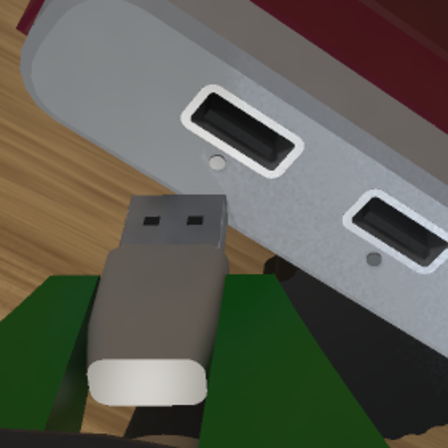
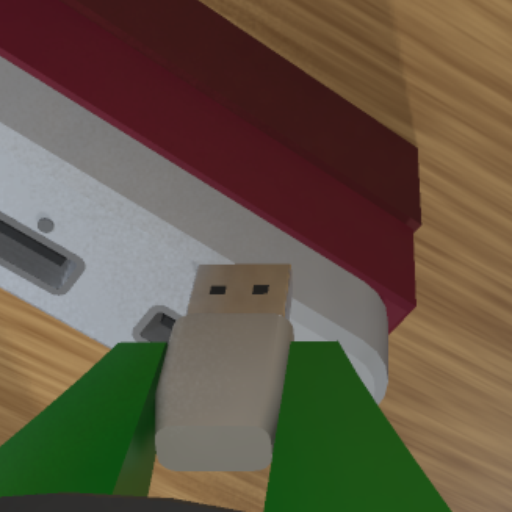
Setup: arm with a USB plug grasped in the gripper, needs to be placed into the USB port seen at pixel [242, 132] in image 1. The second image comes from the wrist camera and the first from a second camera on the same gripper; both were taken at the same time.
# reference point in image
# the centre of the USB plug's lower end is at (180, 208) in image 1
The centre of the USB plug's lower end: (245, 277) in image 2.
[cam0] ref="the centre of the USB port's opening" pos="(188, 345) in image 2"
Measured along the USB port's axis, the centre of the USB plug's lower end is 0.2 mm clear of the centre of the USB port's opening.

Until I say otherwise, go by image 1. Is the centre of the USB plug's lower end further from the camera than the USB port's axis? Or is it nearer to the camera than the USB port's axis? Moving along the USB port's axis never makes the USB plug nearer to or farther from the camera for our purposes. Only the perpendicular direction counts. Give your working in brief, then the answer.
Image 1: tip at (180, 208), USB port at (242, 132)
Image 2: tip at (245, 277), USB port at (188, 345)
Let g be the gap along the axis, d the offset away from image 1's camera, and s the offset to the right in image 1
s ≈ -6.1 mm
In image 1 it looks 10.5 mm out along the axis: 0.54 g + 0.84 d + 0.03 s = 10.5
In image 2 it looks -9.9 mm out along the axis: 0.64 g - 0.76 d + 0.06 s = -9.9
Solving: g = 0.1 mm, d = 12.6 mm
=> Further
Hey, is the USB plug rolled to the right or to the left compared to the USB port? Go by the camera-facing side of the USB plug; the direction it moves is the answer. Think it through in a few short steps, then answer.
Across its tip, its midline runs from (132, 208) to (227, 207)
Matched to the USB port, that would run from (140, 184) to (219, 231)
So it's rolled about 38° to the left
=> Left
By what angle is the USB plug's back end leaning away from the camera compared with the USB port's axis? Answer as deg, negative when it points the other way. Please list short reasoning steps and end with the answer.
If it were straight, the USB plug would be seen about 37° from end-on
It's seen about 37° from end-on
Its back end leans 37 - 37 = 0°
=> 0
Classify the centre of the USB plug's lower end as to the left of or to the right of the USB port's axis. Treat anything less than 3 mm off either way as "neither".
Left
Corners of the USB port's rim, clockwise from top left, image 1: (212, 90), (297, 144), (272, 172), (188, 119)
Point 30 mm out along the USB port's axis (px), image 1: (222, 294)
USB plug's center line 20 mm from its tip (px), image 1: (160, 314)
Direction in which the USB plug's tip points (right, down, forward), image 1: [0.01, -0.49, 0.87]
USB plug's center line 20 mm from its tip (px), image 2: (226, 381)
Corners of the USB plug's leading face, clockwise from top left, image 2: (197, 263), (291, 262), (293, 291), (201, 291)
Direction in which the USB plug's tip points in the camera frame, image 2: [0.01, -0.49, 0.87]
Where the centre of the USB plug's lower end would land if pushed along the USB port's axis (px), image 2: (245, 276)
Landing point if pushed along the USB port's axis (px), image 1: (180, 207)
